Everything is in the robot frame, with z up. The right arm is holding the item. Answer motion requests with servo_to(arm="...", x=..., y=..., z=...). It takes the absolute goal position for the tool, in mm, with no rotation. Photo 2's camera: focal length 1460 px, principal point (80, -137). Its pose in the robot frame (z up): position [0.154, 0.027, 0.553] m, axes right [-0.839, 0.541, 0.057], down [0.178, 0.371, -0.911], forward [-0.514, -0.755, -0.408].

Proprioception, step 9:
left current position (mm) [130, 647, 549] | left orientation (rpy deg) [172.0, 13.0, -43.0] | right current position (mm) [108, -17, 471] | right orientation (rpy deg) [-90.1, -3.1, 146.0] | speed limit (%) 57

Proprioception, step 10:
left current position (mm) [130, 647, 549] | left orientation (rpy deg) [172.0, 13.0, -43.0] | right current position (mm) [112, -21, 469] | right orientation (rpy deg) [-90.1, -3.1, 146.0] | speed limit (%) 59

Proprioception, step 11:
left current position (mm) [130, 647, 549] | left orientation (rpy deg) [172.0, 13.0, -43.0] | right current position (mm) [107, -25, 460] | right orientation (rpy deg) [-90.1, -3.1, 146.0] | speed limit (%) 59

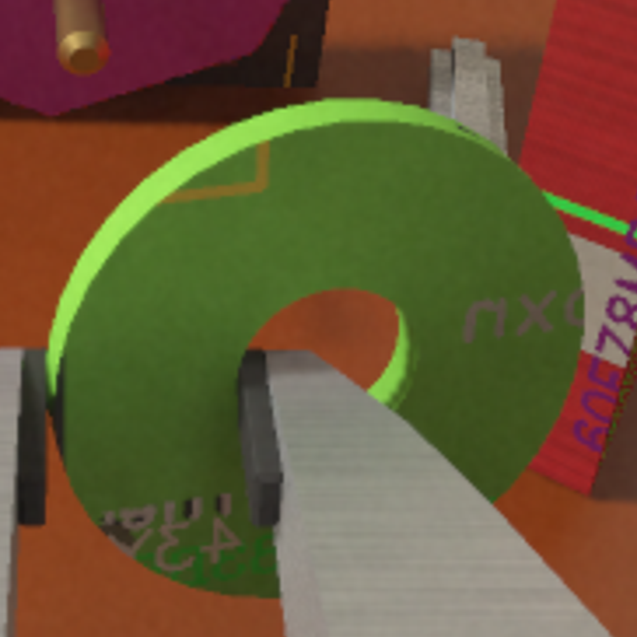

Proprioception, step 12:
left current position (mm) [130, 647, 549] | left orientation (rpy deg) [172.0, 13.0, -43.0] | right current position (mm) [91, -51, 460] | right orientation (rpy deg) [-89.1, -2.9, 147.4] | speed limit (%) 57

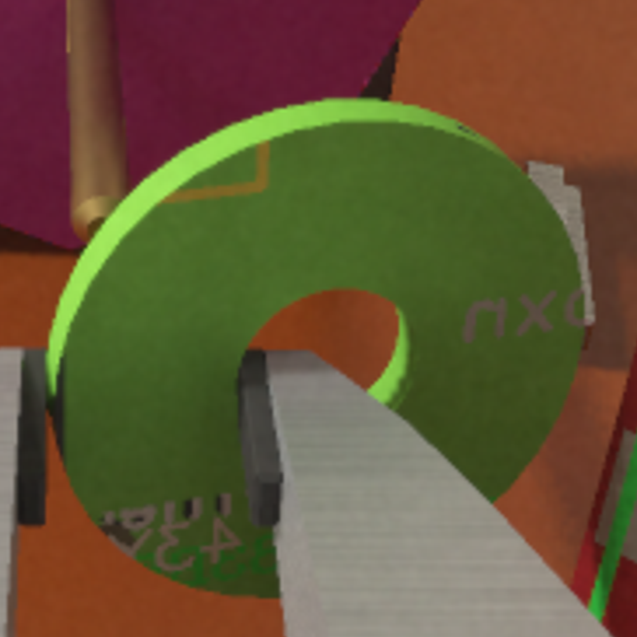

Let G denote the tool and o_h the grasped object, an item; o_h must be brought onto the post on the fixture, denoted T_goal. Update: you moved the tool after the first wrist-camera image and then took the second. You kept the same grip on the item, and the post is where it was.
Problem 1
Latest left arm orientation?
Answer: [172.0, 13.0, -43.0]
